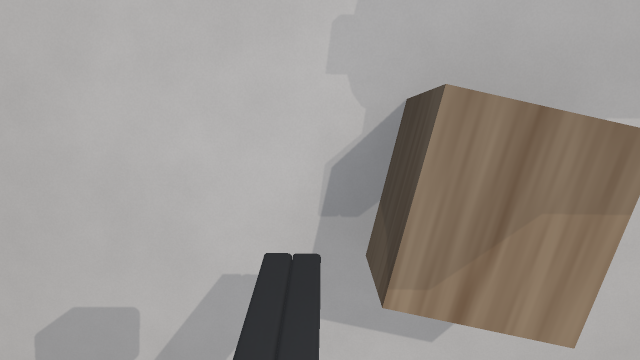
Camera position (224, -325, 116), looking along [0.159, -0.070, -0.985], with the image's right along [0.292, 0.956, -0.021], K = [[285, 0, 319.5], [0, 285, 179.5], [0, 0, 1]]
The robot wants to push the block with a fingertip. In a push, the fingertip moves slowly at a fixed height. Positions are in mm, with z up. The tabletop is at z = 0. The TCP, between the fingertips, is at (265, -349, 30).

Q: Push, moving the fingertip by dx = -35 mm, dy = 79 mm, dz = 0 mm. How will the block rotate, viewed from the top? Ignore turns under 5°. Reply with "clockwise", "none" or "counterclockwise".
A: clockwise
